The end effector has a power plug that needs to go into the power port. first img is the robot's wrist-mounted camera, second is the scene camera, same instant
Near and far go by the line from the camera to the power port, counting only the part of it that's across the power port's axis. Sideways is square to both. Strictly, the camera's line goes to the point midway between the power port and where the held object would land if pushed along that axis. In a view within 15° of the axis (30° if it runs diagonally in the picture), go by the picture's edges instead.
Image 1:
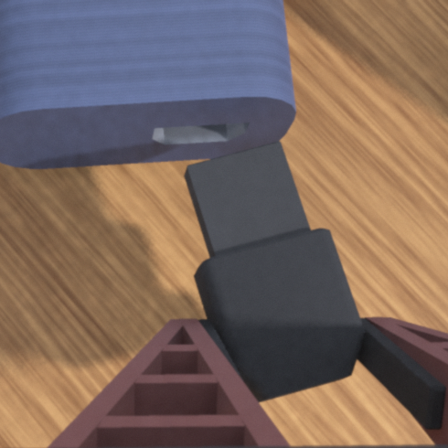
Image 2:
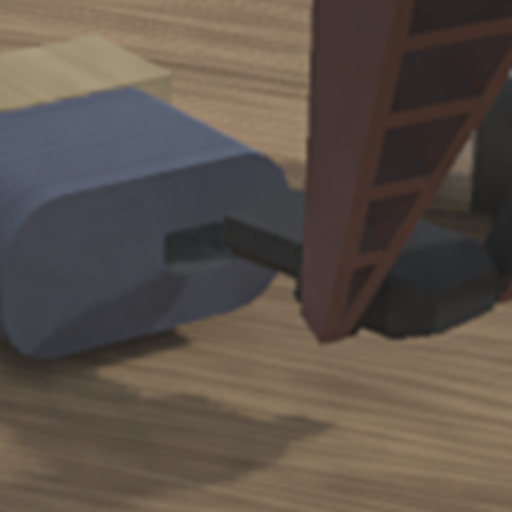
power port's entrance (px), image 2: (207, 246)
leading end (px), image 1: (229, 160)
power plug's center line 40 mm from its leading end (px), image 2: (456, 298)
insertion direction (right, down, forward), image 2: [-0.57, -0.29, 0.77]
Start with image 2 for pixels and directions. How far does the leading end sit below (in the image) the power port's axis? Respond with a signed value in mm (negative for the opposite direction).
-7.2
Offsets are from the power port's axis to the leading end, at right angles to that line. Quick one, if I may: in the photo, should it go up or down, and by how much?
Down, 7.2 mm
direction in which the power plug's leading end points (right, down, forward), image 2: [-0.73, -0.24, 0.64]
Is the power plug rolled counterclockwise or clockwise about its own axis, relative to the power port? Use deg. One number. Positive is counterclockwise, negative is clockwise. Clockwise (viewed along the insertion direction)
0
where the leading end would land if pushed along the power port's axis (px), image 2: (228, 206)
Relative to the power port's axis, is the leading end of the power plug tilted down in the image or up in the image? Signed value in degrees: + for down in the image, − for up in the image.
7
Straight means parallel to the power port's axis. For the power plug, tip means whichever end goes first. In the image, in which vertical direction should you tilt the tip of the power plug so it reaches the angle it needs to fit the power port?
Up
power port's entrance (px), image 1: (199, 134)
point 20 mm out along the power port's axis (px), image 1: (209, 238)
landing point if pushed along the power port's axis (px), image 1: (225, 119)
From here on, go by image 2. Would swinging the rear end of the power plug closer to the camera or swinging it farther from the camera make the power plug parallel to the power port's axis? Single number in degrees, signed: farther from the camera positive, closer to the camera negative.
-10
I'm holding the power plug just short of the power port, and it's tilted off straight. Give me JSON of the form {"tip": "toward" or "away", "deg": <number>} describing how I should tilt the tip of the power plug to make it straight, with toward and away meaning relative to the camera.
{"tip": "away", "deg": 10}
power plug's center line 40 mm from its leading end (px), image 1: (301, 377)
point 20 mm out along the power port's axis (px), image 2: (283, 289)
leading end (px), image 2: (257, 223)
